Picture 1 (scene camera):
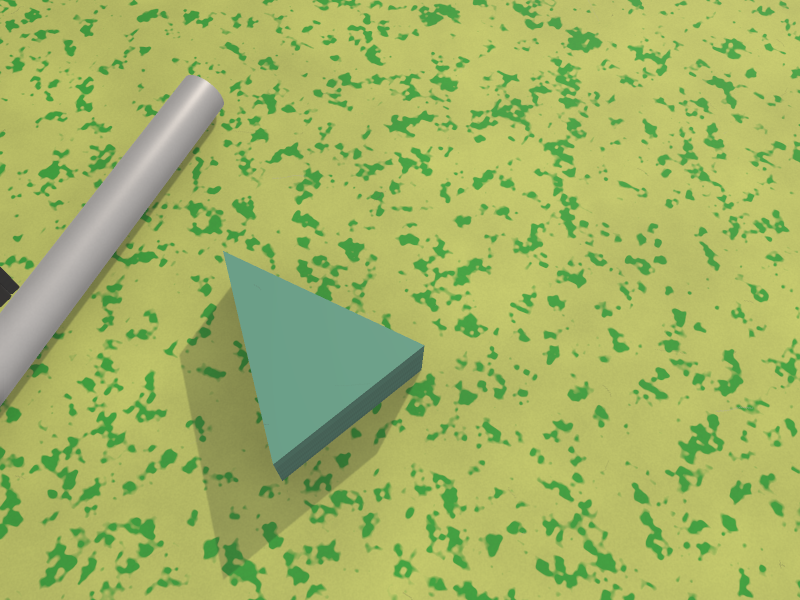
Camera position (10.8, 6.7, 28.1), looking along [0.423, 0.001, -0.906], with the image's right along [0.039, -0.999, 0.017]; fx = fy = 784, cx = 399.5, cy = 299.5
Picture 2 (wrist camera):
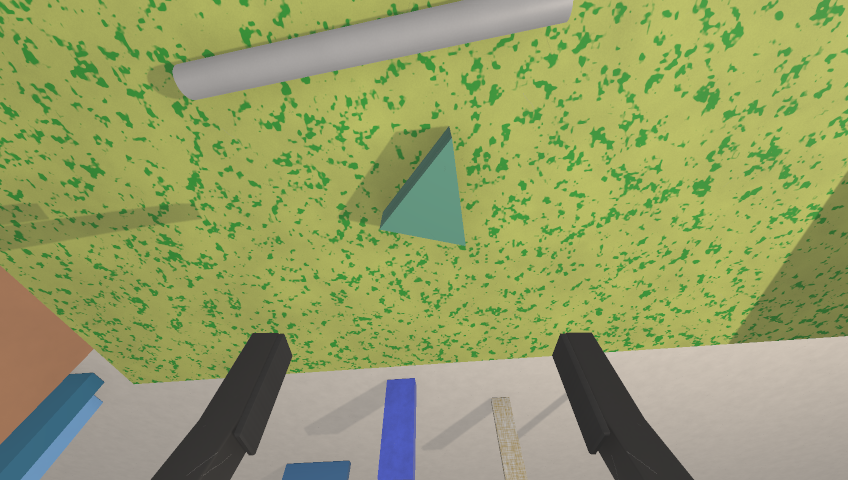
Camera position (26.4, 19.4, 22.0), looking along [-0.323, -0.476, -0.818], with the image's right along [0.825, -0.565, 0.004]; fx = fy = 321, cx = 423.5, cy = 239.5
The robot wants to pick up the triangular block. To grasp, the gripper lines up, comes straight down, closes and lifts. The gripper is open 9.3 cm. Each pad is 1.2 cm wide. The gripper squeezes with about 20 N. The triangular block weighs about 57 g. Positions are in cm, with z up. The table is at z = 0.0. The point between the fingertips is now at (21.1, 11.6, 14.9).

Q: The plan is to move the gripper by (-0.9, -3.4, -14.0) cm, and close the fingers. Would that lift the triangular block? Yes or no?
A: Yes

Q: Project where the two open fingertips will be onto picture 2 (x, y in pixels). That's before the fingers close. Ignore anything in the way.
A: (377, 218) and (498, 218)

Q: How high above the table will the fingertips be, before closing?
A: 0.9 cm

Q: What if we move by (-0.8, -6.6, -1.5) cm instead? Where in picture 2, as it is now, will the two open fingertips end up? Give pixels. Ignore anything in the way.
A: (390, 392) and (578, 392)

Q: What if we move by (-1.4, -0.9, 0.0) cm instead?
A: (282, 370) and (529, 369)

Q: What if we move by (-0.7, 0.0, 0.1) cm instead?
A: (275, 353) and (538, 352)

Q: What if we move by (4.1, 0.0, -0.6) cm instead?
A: (383, 282) and (670, 282)
